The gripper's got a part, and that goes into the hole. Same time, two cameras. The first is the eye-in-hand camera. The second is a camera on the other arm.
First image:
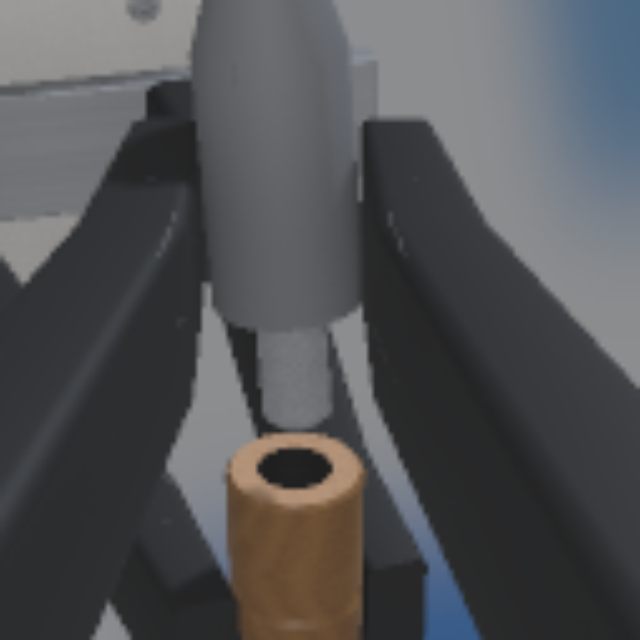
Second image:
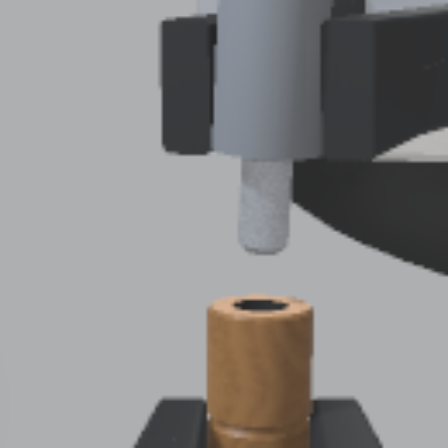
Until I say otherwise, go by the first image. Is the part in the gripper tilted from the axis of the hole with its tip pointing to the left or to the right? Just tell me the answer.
right
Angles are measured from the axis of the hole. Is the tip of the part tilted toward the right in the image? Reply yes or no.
yes
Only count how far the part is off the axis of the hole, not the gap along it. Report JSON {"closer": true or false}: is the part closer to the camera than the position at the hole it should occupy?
{"closer": true}
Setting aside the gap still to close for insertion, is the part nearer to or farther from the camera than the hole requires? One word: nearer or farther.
nearer
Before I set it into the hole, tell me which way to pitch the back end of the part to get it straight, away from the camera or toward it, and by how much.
Toward the camera by 4.1°
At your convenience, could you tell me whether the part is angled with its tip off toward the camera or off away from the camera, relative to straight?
Toward
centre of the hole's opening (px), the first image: [294, 468]
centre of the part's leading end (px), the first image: [297, 418]
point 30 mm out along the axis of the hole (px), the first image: [292, 142]
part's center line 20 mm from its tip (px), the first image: [280, 192]
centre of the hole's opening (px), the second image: [260, 305]
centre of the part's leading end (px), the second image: [262, 250]
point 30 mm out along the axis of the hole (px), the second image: [263, 26]
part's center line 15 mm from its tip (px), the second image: [269, 113]
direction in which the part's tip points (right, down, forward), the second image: [-0.05, 0.98, 0.18]
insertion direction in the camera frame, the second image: [-0.01, 1.00, 0.10]
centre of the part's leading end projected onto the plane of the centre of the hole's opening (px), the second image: [261, 303]
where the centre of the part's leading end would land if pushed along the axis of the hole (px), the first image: [298, 477]
